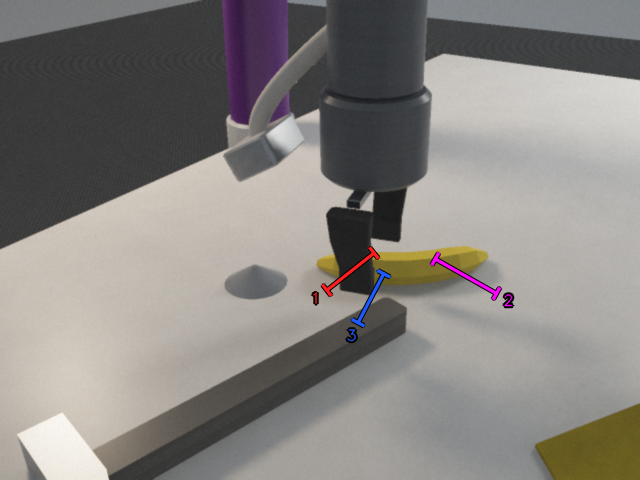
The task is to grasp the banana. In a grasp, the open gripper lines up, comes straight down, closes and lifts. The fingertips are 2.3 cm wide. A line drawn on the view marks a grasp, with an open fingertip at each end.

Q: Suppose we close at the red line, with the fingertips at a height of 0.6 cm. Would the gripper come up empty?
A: No.

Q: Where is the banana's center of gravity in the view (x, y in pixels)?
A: (406, 265)
